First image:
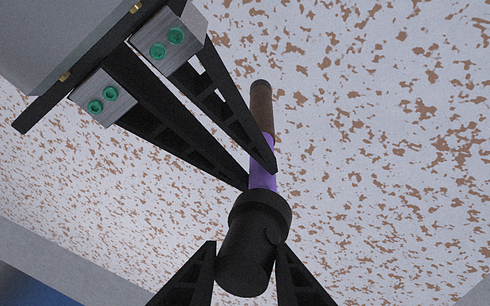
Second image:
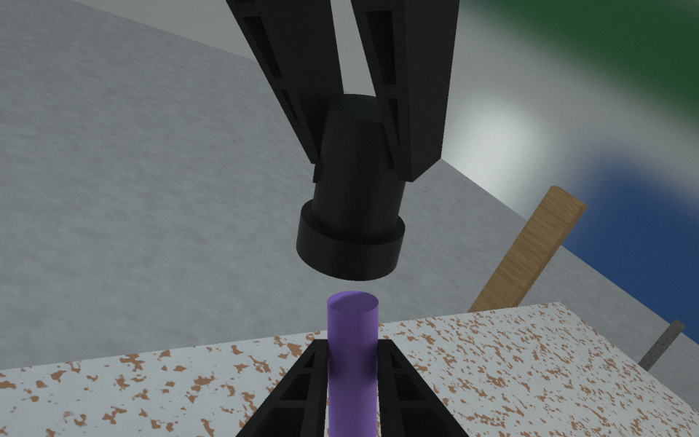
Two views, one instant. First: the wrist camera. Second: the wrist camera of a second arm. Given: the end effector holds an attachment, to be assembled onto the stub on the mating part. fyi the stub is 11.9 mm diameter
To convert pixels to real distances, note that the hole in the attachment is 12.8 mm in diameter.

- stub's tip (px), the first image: (262, 196)
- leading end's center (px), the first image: (262, 212)
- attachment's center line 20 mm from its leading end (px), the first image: (249, 248)
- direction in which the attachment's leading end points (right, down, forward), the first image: [0.26, -0.48, 0.84]
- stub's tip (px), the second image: (352, 301)
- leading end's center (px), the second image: (346, 252)
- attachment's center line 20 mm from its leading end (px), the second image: (362, 169)
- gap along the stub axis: 12.7 mm
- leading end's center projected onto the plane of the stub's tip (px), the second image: (346, 305)
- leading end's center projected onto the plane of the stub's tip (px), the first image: (262, 192)
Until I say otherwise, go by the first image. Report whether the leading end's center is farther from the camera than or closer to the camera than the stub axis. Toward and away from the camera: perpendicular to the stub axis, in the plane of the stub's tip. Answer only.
closer
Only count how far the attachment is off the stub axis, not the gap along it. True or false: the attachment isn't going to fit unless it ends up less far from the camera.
False
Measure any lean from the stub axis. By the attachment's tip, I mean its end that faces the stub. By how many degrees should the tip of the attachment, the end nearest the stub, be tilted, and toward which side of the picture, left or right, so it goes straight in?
13° to the left
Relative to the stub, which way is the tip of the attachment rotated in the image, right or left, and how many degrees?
Right, 13 degrees
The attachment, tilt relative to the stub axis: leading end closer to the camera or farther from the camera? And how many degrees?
1° farther
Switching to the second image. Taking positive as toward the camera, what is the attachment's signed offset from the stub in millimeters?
+1.9 mm
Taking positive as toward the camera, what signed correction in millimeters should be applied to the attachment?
-1.9 mm
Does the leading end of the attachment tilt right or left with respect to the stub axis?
left
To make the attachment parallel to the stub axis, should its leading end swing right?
yes
